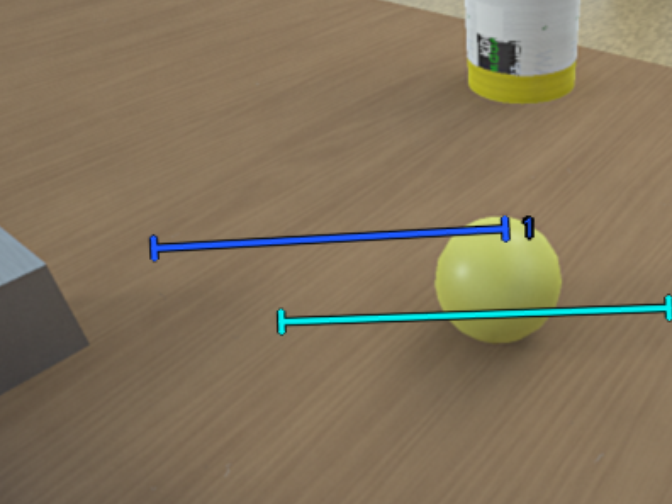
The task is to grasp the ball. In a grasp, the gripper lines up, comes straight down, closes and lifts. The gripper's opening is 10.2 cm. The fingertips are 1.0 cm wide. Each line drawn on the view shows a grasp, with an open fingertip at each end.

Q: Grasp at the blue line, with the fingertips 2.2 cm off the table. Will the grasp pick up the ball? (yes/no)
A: no
